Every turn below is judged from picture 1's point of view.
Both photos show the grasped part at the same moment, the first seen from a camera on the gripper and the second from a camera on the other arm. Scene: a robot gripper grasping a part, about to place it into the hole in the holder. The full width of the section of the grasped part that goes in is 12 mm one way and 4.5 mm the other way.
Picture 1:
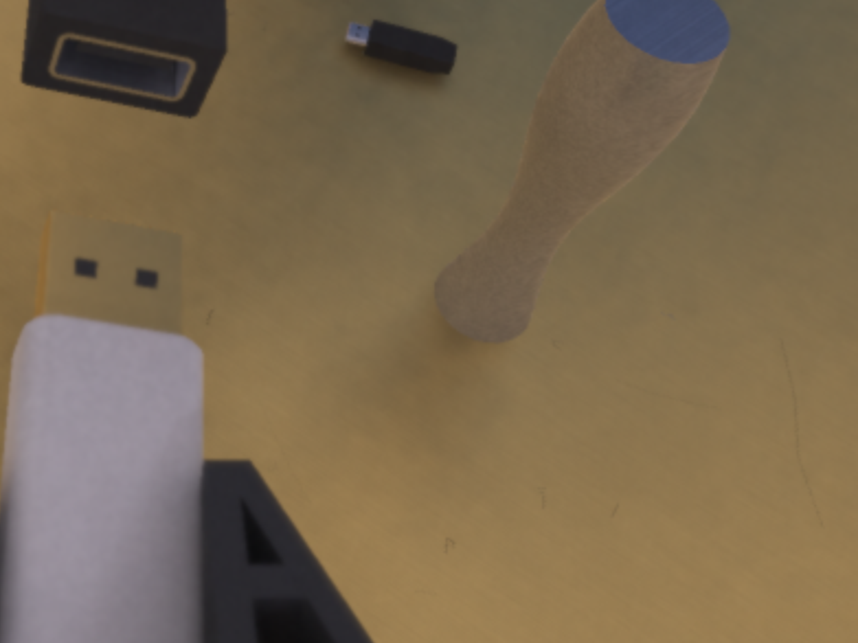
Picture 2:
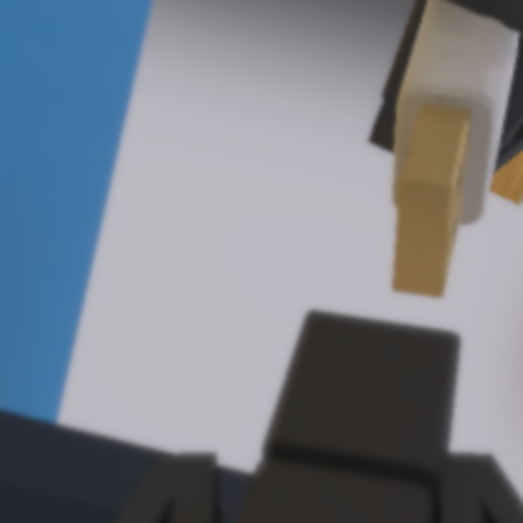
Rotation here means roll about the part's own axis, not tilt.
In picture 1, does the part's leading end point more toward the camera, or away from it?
away

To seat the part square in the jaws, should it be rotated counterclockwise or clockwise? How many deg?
counterclockwise, 14 deg

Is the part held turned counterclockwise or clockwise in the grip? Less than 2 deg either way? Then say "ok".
clockwise

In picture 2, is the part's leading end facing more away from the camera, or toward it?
toward
